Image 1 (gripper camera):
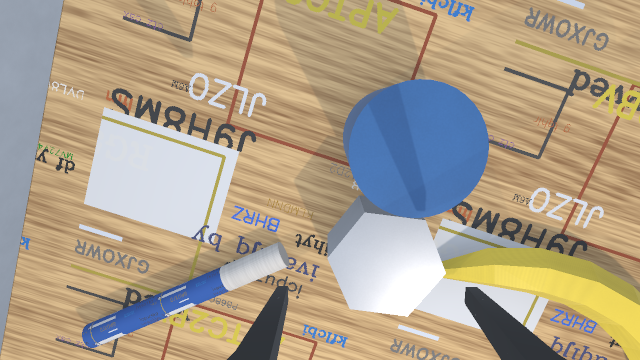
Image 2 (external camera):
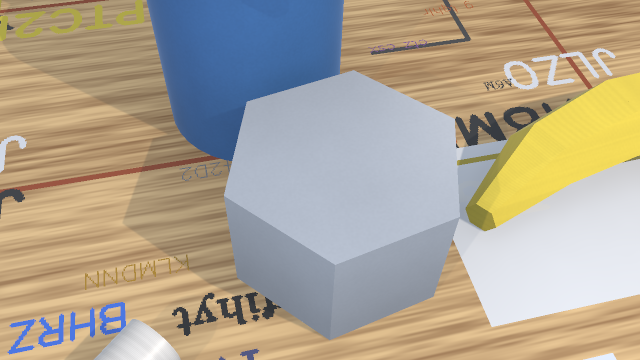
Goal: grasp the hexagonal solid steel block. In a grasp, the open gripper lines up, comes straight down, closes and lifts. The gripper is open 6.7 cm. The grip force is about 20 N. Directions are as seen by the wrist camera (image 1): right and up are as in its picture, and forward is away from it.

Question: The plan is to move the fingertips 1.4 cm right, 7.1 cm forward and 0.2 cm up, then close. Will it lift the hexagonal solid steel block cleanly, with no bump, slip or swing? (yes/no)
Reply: yes
